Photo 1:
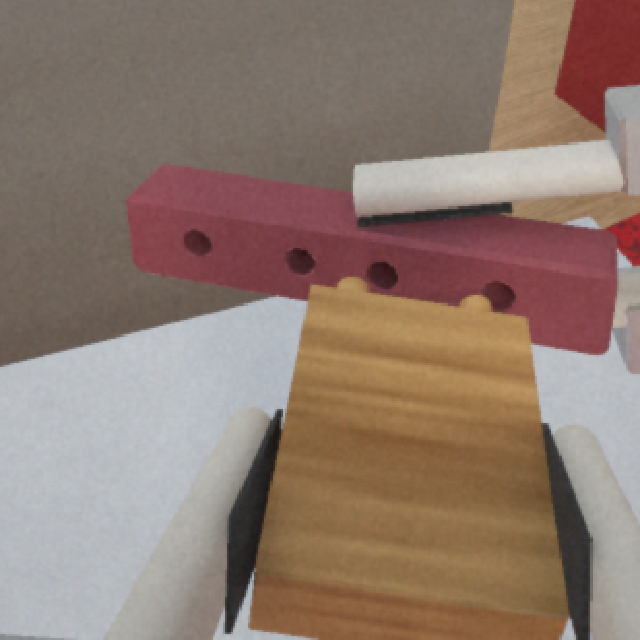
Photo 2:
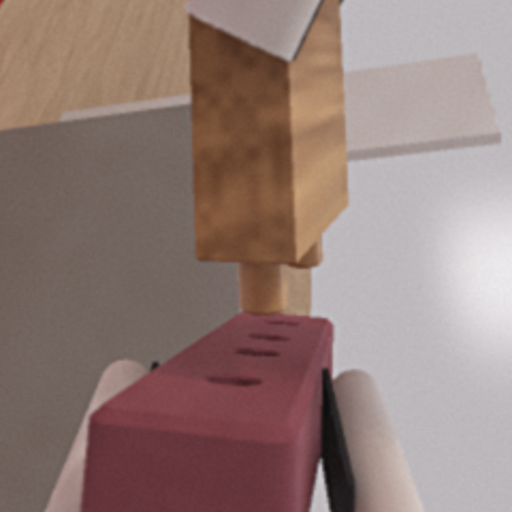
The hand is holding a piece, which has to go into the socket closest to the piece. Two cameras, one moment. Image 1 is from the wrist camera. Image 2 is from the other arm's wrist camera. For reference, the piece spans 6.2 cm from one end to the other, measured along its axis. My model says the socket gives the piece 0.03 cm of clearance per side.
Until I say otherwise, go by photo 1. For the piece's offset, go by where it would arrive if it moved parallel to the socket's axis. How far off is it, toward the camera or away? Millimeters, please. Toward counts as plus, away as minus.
+4 mm

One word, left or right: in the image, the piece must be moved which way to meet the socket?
right

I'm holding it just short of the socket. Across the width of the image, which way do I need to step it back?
To the right.

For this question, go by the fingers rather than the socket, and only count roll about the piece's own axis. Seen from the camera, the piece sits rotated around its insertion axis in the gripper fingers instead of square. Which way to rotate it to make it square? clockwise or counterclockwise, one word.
counterclockwise

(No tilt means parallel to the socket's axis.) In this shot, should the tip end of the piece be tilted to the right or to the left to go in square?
It should be tilted to the right.

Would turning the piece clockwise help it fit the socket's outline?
No.

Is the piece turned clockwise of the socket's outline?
Yes.
